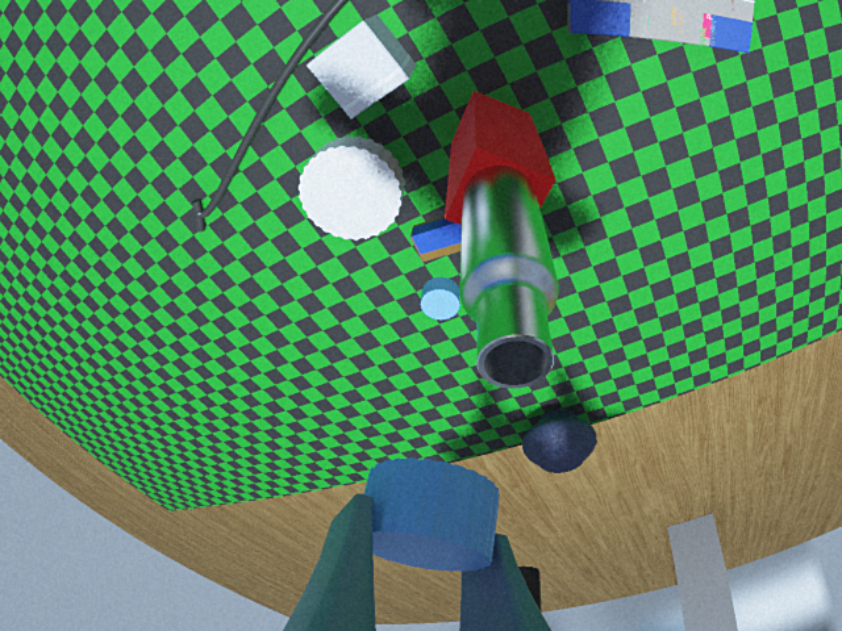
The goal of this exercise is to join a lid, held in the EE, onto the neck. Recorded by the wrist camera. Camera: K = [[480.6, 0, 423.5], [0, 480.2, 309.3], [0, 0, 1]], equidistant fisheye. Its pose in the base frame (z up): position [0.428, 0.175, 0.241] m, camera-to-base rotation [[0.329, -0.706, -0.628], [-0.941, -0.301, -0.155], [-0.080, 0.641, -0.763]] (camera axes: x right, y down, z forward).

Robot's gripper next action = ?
Tilt the lid's rear end 6° to the right and 6° nearer to the camera, pivoting on its leading end. Move the lid 16.5 mm to the right and 1.7 mm further from the camera. Then push it straight on.
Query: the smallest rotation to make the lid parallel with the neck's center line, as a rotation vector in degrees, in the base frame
[3, 8, 0]
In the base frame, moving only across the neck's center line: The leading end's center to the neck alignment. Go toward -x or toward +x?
+x
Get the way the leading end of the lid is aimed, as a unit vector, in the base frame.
[0.14, -0.05, -0.99]
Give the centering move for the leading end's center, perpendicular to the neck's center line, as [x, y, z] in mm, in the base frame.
[5.1, -15.8, 0.0]
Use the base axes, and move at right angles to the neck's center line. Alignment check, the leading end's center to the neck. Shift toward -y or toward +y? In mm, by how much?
15.8 mm -y
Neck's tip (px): [515, 364]
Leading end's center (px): [433, 487]
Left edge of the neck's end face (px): [476, 364]
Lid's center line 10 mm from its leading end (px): [424, 538]
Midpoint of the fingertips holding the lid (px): [421, 528]
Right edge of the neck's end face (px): [554, 363]
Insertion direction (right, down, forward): [0.08, -0.64, 0.76]
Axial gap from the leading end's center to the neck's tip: 33.0 mm
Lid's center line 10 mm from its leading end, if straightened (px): [429, 536]
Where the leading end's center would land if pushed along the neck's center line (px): [443, 359]
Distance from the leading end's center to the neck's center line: 16.6 mm
